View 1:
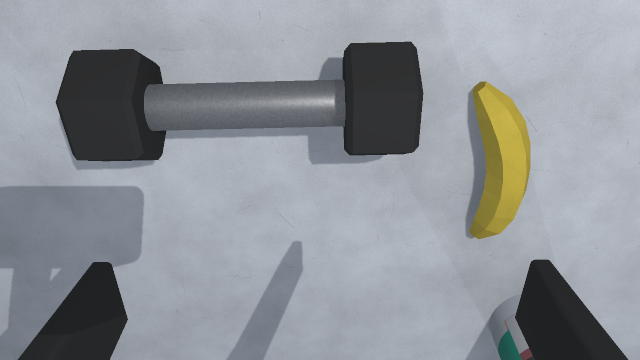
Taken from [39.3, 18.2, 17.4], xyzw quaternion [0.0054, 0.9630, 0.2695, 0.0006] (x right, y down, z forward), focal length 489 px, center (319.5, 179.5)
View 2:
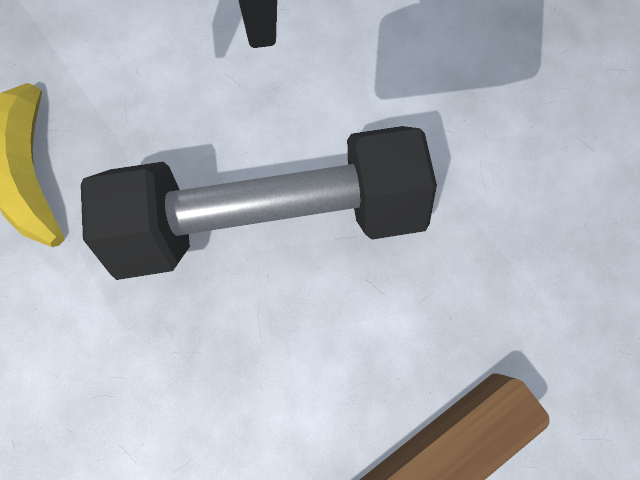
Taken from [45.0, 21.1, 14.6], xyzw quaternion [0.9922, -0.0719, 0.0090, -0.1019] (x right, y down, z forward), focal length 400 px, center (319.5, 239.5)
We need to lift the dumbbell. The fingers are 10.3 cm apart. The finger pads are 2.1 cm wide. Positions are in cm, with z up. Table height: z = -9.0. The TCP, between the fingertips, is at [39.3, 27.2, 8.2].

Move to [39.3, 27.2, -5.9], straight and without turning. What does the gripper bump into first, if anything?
The dumbbell

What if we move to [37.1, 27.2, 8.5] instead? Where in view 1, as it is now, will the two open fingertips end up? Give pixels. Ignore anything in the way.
[206, 299] and [616, 297]

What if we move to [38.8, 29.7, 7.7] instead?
[164, 341] and [516, 340]
